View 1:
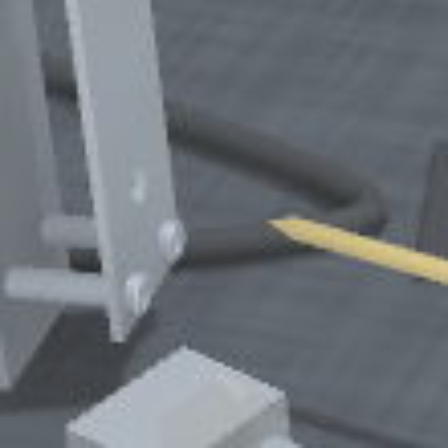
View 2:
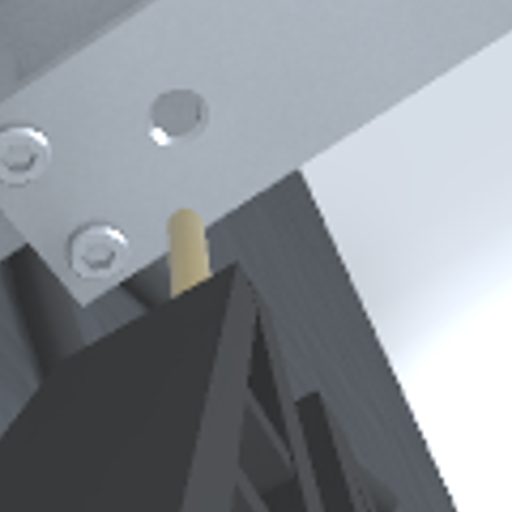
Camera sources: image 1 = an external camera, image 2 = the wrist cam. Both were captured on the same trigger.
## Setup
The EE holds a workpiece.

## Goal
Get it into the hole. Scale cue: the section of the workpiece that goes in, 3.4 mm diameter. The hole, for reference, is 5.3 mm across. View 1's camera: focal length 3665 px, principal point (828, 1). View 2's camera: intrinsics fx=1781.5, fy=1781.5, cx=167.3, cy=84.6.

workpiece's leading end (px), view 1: (269, 221)
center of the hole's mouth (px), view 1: (137, 184)
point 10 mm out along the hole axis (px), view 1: (198, 190)
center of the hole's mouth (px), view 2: (177, 117)
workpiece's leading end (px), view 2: (183, 209)
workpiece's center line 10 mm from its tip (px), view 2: (187, 243)
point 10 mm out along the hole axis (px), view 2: (195, 162)
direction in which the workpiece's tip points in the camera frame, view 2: [-0.02, -0.23, 0.97]
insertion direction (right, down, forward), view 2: [-0.17, -0.44, 0.88]
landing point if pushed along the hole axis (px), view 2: (144, 101)
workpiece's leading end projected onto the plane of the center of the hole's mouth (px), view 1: (130, 207)
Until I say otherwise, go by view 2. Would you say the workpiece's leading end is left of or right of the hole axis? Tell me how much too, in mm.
2.7 mm left
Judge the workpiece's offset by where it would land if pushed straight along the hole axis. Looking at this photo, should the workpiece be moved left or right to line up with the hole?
It should be moved right.
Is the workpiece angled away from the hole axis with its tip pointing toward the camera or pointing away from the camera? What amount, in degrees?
15.1 degrees away
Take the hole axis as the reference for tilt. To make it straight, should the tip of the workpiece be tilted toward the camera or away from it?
The tip should be tilted 15.1° toward the camera.
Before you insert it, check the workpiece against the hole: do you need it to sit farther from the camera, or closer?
Farther
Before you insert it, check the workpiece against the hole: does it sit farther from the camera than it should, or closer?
Closer
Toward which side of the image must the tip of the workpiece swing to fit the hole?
Left
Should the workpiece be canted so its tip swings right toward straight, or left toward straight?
Left
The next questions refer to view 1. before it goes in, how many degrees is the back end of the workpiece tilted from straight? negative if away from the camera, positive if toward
+12.8°
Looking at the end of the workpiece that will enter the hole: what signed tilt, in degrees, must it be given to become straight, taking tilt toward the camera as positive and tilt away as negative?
12.8°
